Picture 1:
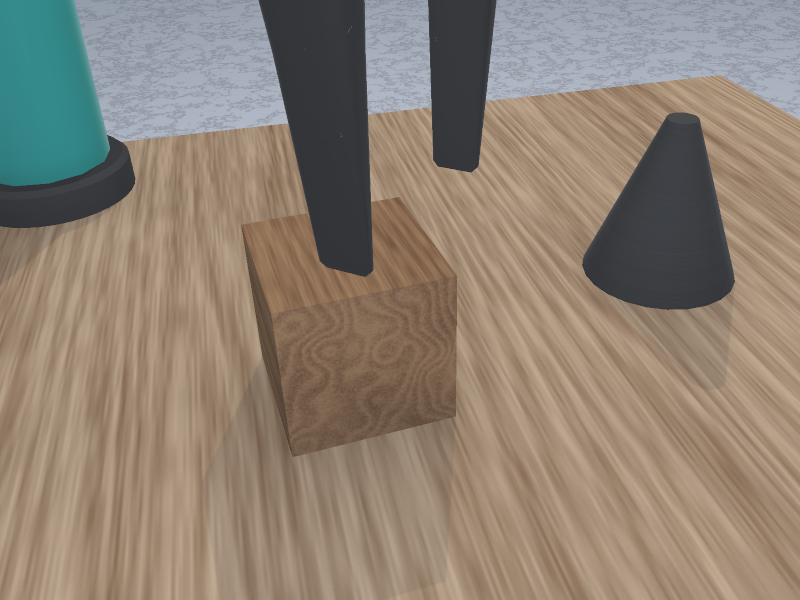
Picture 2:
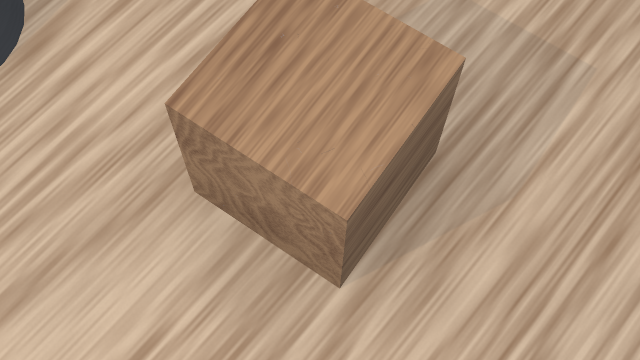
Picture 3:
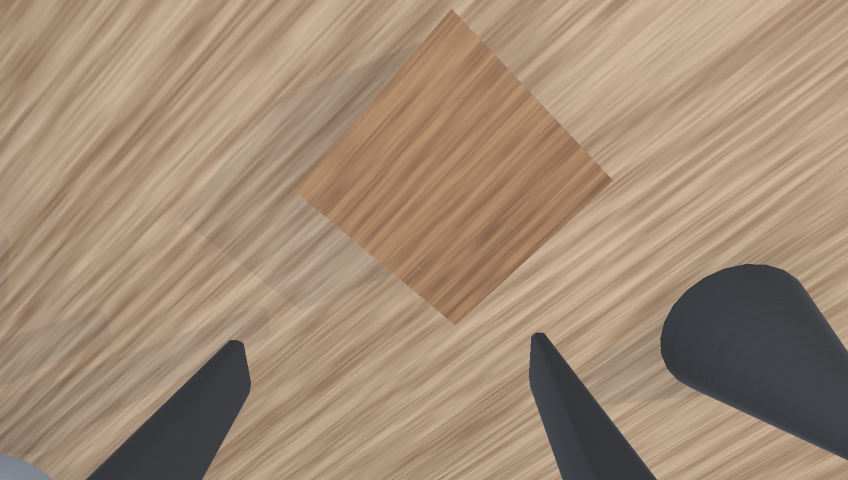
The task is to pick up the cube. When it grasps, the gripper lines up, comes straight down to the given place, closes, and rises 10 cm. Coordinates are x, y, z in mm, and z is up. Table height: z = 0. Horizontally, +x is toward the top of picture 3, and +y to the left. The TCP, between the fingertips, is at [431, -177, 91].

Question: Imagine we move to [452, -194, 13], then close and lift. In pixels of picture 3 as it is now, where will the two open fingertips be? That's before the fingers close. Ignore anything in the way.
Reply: [358, 197] and [532, 193]

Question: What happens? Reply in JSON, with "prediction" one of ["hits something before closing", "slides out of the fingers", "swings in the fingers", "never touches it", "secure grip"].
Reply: {"prediction": "hits something before closing"}
